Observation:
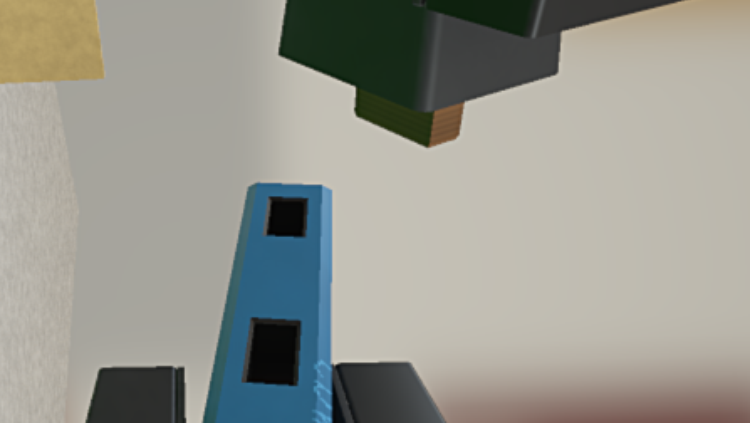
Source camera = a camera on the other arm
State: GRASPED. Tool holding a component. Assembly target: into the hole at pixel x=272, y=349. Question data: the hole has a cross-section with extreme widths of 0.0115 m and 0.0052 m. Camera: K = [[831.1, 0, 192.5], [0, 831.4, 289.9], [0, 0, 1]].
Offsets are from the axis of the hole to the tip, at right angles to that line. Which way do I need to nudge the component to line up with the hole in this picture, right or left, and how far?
Left, 11.7 mm
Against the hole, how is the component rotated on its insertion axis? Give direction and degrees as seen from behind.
Anticlockwise 40°
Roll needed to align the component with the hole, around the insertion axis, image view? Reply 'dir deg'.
cw 40
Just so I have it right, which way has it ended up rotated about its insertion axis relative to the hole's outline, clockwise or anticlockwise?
Anticlockwise
